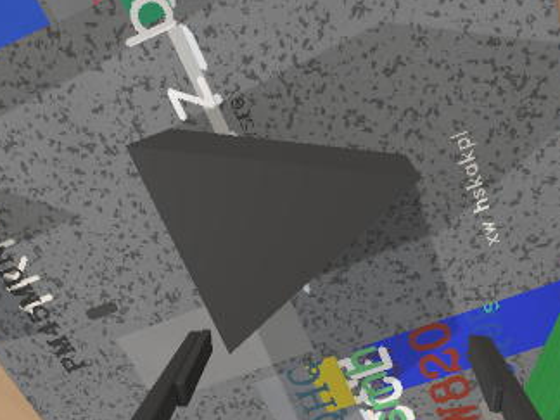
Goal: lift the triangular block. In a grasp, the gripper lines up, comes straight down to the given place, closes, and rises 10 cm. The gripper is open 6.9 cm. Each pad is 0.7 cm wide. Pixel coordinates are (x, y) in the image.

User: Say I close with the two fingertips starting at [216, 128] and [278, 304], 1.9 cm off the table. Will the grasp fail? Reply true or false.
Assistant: false
